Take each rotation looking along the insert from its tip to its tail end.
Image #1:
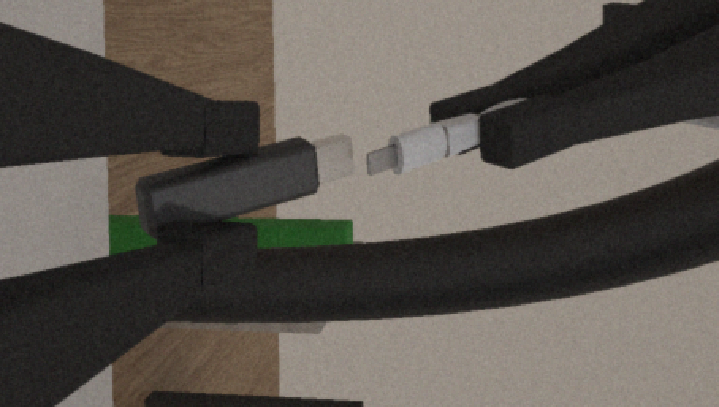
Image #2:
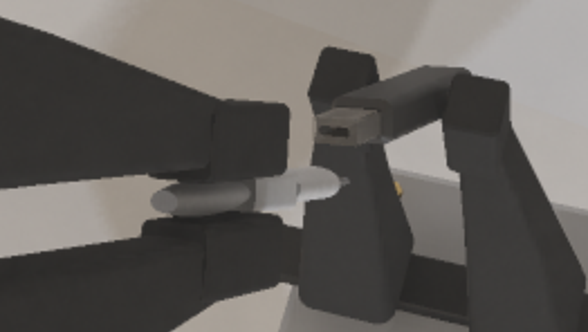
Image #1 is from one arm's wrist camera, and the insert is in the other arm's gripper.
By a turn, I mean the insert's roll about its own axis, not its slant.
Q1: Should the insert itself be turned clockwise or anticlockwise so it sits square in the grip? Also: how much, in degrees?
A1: 0°
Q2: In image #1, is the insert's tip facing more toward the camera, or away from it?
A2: Toward
